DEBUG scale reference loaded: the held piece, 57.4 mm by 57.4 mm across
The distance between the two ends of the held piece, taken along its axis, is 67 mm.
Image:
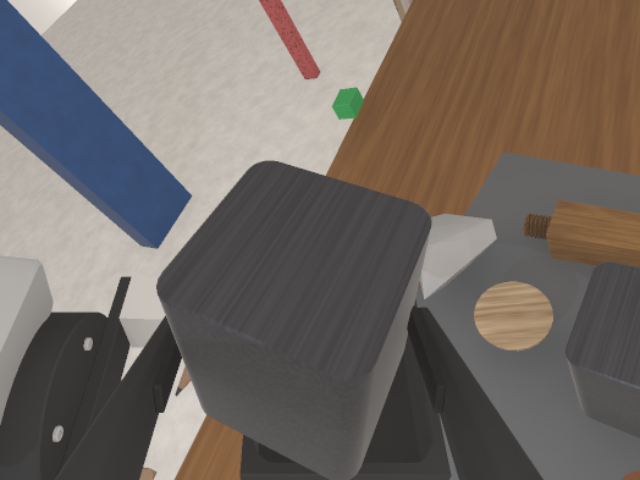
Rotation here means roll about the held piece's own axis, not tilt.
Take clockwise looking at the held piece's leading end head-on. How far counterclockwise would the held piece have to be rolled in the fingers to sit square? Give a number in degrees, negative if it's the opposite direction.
-26

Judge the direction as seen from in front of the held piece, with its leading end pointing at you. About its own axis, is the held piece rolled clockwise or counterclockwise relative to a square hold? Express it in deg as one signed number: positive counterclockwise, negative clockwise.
26
